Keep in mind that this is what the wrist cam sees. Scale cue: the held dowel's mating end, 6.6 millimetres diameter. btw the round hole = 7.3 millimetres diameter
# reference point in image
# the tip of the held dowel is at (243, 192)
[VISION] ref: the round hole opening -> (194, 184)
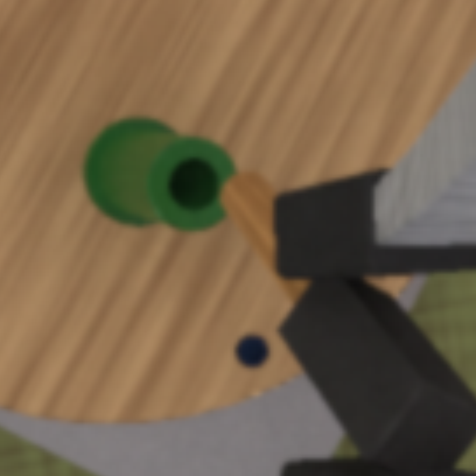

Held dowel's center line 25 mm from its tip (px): (307, 276)
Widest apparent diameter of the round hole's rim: 53 px
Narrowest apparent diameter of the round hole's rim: 51 px
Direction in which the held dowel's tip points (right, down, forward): [-0.22, -0.41, 0.88]
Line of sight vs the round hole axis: 16°
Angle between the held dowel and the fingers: 27°
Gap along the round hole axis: 12.3 mm
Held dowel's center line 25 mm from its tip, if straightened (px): (309, 207)
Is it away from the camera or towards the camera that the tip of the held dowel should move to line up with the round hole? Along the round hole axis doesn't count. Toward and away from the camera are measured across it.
Towards
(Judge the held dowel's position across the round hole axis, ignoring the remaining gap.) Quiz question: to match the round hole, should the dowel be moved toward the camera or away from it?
Toward it
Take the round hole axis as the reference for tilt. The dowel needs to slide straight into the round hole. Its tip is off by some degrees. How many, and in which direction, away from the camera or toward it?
5 degrees, toward the camera.
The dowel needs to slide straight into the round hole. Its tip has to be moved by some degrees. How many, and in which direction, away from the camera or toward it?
5 degrees, away from the camera.
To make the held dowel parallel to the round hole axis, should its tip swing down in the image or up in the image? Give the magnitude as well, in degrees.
18° down
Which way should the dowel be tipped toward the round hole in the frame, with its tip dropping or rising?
dropping
